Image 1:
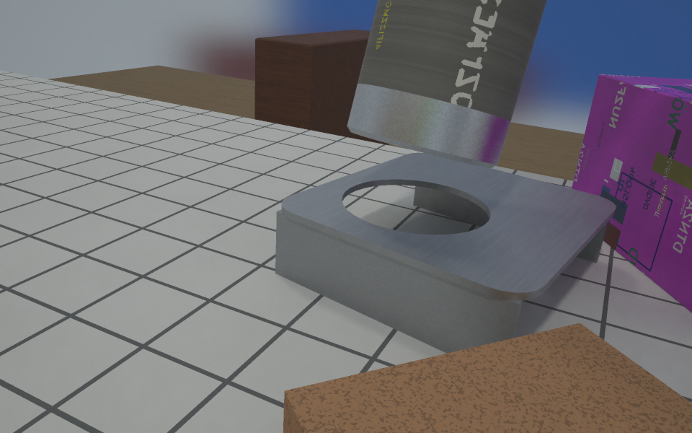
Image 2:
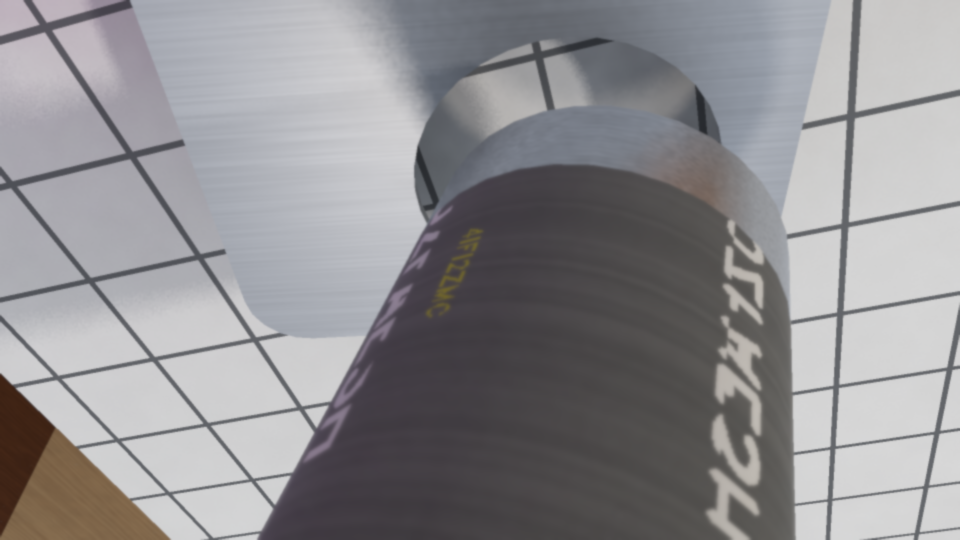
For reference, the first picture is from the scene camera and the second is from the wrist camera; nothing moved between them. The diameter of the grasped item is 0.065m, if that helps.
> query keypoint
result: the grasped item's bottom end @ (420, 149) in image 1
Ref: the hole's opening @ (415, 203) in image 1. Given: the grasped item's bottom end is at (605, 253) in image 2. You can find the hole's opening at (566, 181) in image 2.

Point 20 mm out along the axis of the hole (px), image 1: (420, 161)
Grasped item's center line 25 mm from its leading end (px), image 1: (436, 90)
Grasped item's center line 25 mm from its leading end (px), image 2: (582, 346)
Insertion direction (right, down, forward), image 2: [0.00, -0.66, 0.75]
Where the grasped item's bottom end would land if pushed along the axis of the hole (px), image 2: (591, 173)
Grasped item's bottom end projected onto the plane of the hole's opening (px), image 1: (412, 207)

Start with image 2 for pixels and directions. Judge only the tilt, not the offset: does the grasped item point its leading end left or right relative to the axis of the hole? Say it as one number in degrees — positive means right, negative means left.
15

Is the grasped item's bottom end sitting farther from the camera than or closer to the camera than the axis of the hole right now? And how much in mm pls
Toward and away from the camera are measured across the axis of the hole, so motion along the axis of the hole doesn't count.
1 mm closer

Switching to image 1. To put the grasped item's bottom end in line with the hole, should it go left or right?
Right

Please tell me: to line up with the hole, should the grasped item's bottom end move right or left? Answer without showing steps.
Right

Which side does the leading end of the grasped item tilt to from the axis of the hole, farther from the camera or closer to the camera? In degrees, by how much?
13 degrees closer

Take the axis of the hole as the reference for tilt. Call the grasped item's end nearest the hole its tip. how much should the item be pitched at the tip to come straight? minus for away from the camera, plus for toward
-13°
